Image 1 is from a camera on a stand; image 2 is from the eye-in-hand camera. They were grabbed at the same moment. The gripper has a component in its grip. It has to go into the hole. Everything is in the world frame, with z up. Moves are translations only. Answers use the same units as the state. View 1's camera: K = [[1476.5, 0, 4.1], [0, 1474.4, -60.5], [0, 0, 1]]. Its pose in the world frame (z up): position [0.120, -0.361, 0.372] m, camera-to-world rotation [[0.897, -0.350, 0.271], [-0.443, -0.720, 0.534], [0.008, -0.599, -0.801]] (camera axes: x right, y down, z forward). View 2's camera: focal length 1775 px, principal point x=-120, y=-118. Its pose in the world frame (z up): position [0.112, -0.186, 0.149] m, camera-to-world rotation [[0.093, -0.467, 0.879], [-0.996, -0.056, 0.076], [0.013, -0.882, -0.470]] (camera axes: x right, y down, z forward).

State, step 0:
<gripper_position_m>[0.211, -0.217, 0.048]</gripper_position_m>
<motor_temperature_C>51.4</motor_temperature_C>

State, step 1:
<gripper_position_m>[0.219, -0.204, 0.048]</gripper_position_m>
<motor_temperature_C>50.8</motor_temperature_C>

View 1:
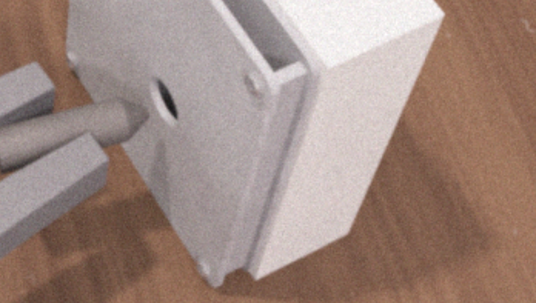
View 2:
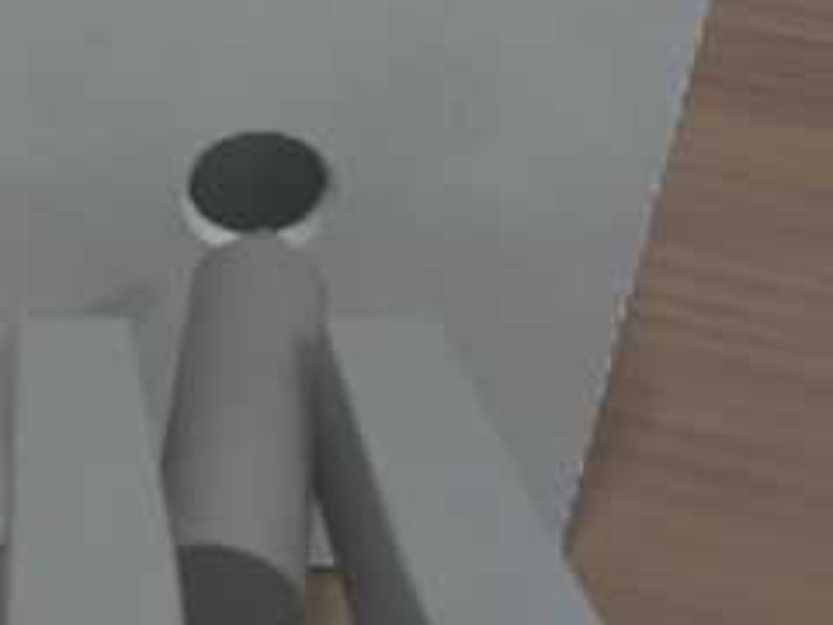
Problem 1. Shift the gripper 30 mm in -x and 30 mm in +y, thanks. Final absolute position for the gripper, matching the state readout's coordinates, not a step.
[0.189, -0.174, 0.048]

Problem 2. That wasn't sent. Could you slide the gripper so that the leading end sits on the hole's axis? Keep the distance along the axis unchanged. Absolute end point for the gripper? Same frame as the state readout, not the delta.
[0.219, -0.204, 0.050]
